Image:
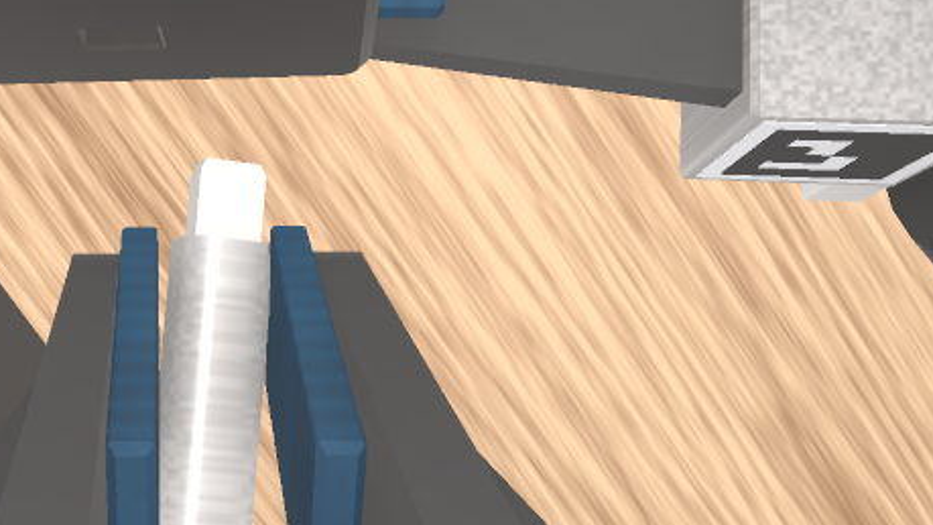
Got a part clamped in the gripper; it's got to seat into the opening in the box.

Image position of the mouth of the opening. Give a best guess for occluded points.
(119, 39)
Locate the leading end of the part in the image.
(228, 164)
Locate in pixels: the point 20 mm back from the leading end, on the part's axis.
(205, 449)
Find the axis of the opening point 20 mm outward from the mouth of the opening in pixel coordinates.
(112, 336)
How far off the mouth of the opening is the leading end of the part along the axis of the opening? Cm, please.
0.7 cm
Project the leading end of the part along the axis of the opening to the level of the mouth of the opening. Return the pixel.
(229, 70)
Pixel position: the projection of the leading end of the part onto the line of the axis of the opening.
(117, 139)
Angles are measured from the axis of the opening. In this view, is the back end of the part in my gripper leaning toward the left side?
Yes
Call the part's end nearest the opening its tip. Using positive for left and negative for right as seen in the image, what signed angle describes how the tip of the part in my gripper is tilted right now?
-4°
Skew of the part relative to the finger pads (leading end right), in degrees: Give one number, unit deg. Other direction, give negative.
+5
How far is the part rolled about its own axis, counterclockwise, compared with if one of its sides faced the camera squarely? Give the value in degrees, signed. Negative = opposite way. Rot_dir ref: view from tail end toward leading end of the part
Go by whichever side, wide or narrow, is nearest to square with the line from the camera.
-16
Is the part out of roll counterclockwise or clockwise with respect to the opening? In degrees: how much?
Clockwise, 21°
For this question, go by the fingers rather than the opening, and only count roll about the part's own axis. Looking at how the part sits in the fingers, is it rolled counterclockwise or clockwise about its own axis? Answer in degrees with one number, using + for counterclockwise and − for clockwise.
-14
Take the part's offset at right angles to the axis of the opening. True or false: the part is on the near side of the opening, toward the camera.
False
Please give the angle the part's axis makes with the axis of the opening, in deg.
5°
